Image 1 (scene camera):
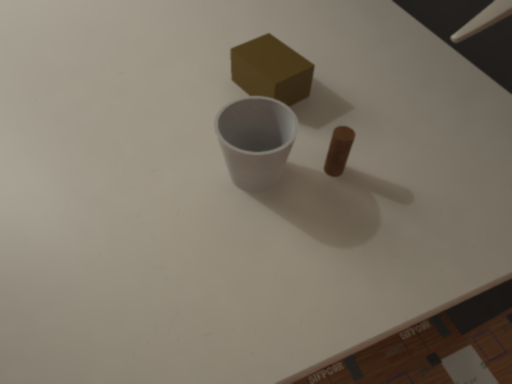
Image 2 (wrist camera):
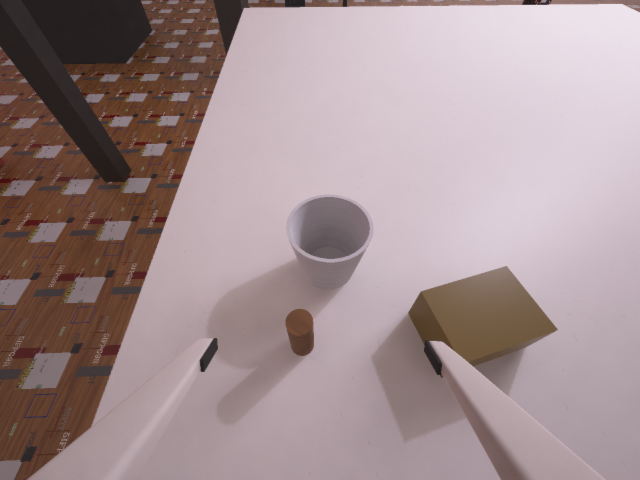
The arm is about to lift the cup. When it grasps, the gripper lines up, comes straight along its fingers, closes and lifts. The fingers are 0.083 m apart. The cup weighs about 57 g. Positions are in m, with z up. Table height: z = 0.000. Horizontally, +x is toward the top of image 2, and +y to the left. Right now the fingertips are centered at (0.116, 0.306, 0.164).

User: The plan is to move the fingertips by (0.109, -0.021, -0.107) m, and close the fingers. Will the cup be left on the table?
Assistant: Yes.

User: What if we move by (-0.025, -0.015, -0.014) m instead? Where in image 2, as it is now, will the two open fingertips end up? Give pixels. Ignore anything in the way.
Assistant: (253, 417) and (466, 420)

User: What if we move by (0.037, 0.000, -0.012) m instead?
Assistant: (239, 276) and (402, 278)
